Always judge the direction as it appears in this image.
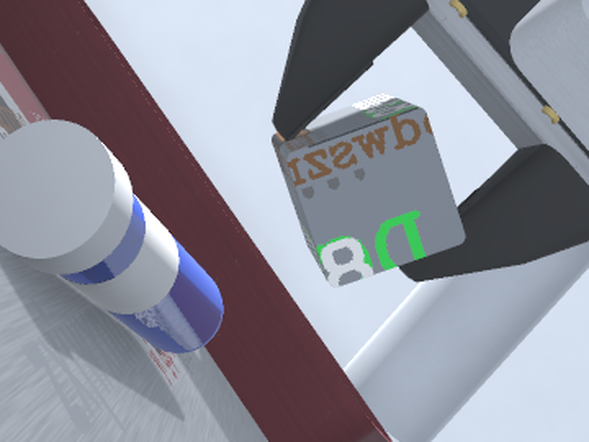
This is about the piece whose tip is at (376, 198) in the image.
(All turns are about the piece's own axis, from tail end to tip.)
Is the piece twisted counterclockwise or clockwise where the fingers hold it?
Clockwise

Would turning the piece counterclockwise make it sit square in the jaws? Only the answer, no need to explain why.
Yes
